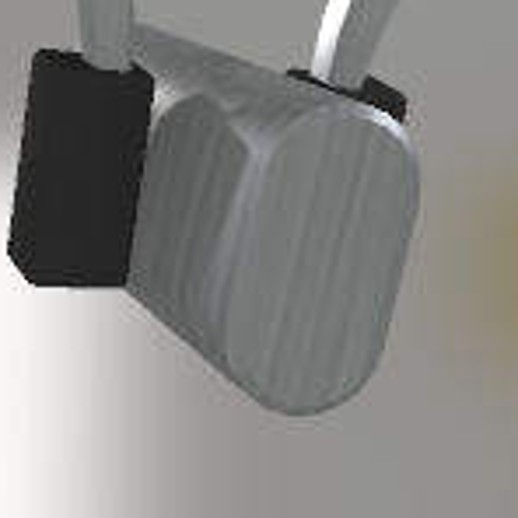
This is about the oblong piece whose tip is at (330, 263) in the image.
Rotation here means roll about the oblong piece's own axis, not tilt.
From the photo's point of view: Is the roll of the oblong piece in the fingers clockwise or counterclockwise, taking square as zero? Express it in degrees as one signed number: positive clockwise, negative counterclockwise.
7

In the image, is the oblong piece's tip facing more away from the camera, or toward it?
toward

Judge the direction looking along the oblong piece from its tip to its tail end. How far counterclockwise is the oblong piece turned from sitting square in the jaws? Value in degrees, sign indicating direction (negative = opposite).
-7

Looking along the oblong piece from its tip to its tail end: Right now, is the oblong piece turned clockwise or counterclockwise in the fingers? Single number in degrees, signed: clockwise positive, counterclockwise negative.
7
